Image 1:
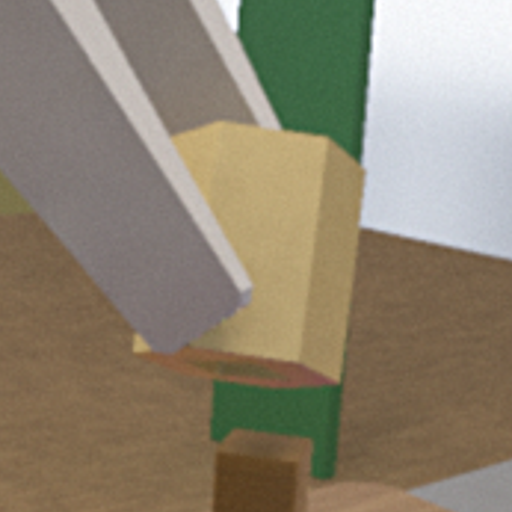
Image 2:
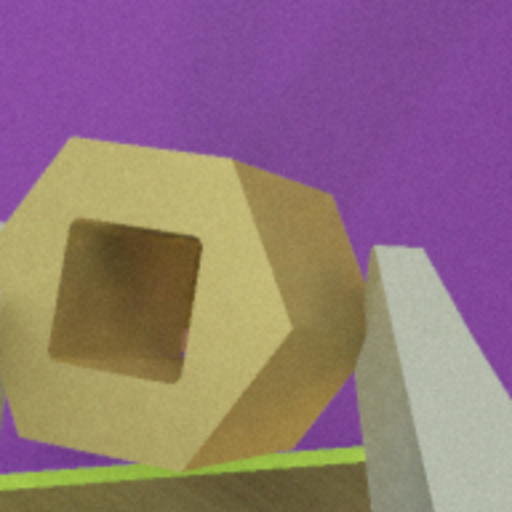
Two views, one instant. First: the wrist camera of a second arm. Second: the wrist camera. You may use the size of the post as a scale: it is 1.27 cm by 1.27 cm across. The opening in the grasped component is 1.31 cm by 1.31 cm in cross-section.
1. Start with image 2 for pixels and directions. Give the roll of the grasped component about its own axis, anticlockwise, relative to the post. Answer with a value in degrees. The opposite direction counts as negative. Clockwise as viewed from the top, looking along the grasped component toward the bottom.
-14
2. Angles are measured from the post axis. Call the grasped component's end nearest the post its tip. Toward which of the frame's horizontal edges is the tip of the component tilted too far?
Toward the top edge
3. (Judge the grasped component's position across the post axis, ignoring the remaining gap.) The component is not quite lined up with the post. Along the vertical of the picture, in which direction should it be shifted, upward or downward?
Upward
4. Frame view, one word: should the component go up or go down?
up
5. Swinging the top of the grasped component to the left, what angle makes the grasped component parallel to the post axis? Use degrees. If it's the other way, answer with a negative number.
-23
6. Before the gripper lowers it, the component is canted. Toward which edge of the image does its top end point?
Left
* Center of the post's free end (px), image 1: (264,445)
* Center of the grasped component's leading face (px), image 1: (236,369)
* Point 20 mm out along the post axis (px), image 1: (274,317)
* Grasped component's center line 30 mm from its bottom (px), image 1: (262,178)
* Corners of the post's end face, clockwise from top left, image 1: (234,428), (313,439), (297,463), (214,451)
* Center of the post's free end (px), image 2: (231,272)
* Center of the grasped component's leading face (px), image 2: (244,308)
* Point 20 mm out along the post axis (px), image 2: (246,252)
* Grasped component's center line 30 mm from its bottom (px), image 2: (140,300)
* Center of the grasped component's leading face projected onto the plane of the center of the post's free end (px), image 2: (236,316)
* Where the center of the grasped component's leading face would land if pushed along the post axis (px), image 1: (231,441)
